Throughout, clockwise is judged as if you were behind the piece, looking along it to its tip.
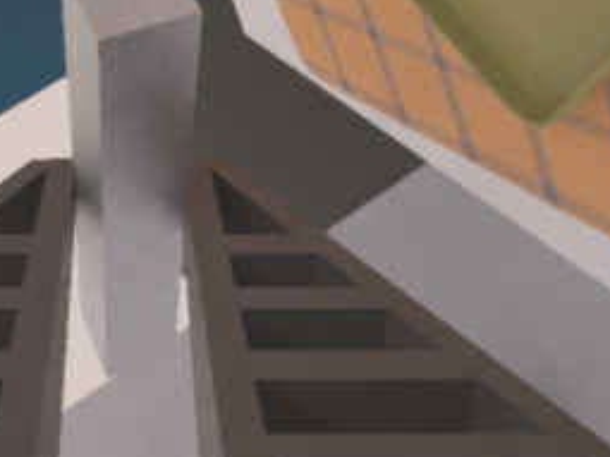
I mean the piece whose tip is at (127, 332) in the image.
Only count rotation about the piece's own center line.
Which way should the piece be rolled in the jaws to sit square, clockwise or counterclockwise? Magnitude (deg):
clockwise, 22 deg
